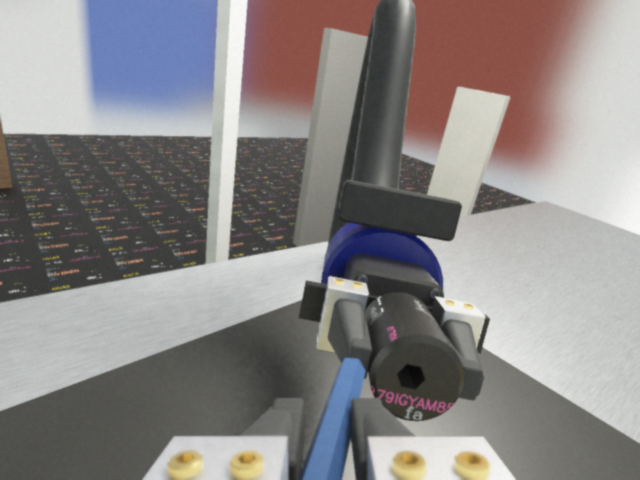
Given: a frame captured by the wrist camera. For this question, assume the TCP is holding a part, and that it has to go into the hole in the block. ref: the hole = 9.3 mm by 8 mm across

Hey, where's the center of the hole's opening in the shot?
(411, 376)

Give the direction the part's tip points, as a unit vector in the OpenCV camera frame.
[0.21, -0.14, 0.97]

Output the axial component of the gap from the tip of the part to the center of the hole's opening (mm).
11 mm

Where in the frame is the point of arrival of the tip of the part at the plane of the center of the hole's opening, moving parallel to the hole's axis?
(350, 352)

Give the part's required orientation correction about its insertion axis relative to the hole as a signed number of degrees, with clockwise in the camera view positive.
11°

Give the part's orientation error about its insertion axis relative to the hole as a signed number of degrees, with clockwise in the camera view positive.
-11°

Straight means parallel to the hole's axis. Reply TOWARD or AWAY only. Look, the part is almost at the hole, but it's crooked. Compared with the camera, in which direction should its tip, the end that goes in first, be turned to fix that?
TOWARD

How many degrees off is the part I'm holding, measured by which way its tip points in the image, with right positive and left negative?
9°

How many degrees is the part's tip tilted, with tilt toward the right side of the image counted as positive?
9°

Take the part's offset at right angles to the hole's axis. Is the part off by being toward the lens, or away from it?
Toward the lens, 12 mm.

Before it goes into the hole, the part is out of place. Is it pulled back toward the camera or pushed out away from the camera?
Pulled back
